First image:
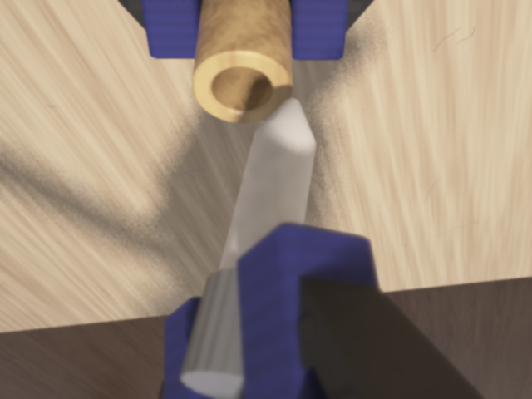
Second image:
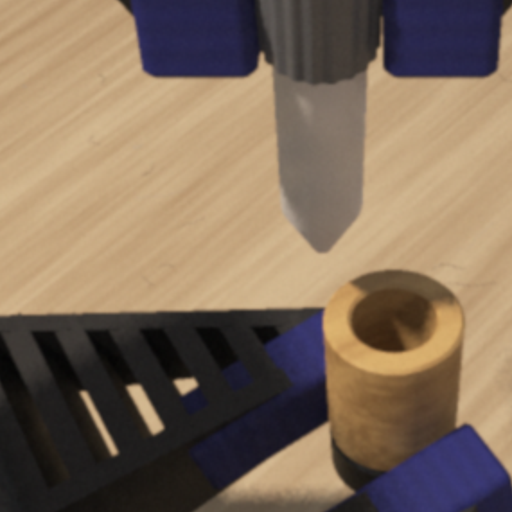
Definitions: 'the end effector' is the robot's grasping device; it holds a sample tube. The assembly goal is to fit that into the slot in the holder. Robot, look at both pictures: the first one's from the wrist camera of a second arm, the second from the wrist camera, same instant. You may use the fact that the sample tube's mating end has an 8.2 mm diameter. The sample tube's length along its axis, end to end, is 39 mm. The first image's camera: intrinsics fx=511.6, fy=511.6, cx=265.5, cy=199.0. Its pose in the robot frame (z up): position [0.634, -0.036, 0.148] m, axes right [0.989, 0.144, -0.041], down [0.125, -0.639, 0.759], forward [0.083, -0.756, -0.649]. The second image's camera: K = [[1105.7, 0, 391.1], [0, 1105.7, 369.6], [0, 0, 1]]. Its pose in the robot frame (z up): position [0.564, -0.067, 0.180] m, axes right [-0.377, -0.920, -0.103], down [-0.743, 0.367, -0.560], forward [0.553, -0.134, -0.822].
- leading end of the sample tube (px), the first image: [292, 103]
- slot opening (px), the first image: [241, 91]
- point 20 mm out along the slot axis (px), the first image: [235, 202]
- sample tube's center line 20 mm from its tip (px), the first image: [267, 223]
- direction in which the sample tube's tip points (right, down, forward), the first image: [0.18, -0.80, 0.57]
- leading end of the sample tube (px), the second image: [322, 245]
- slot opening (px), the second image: [394, 317]
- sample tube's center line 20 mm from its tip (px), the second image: [320, 113]
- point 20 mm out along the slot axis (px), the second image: [396, 174]
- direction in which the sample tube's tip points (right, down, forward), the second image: [-0.05, 0.50, 0.86]
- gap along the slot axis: 6.6 mm
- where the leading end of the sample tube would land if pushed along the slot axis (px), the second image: [324, 288]
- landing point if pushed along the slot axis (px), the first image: [292, 70]

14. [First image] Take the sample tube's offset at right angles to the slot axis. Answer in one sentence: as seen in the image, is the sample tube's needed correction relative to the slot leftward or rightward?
Its needed correction is leftward.

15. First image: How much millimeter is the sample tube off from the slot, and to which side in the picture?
7.5 mm to the right

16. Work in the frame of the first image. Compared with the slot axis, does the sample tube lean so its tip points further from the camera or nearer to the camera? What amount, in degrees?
further, 3°

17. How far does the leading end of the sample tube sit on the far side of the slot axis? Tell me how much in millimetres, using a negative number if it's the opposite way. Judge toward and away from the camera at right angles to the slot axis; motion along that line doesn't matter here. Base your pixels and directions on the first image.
-4.6

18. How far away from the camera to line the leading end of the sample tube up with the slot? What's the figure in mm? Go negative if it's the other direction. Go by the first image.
4.6

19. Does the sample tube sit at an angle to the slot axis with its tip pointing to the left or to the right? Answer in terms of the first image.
right

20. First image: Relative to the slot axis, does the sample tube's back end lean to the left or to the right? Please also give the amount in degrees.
left, 9°
